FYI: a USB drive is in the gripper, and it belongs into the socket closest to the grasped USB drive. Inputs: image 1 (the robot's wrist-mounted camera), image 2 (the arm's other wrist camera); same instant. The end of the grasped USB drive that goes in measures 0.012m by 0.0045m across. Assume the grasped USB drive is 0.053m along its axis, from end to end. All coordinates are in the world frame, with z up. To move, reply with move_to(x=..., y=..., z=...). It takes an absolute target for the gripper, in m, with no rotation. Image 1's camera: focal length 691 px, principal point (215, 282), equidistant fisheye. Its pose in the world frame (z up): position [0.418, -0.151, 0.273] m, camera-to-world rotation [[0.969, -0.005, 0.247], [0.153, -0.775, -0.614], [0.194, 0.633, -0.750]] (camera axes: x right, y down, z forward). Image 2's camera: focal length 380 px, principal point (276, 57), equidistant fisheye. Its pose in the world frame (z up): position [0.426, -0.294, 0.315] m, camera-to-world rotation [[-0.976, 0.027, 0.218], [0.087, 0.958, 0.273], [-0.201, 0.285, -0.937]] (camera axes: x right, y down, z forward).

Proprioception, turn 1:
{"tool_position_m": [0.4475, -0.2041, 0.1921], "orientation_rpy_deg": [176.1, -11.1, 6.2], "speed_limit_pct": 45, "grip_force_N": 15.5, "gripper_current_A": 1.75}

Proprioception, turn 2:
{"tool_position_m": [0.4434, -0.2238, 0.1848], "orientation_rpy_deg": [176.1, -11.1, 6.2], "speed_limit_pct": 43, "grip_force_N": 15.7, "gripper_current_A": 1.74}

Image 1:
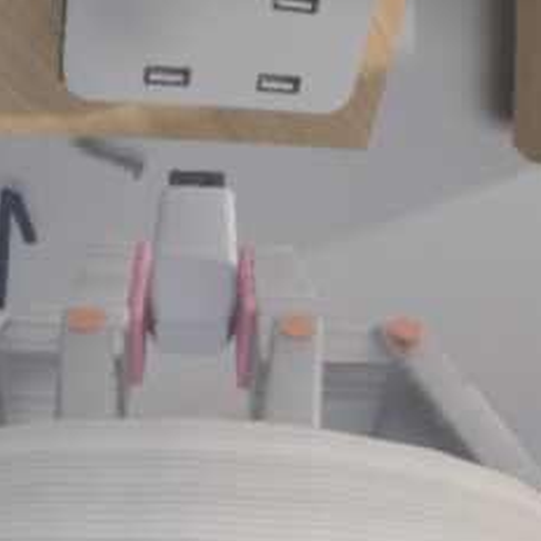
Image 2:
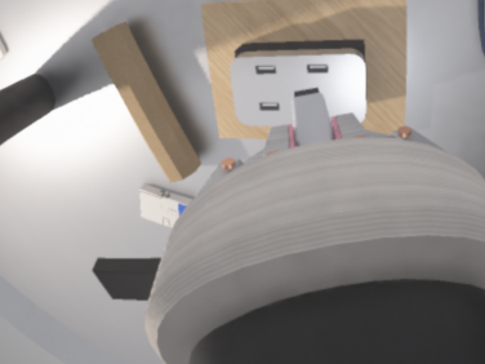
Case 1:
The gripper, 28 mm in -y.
move_to(x=0.4434, y=-0.2518, z=0.1848)
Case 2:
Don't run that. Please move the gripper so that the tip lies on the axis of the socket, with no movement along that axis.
move_to(x=0.4432, y=-0.2199, z=0.1848)
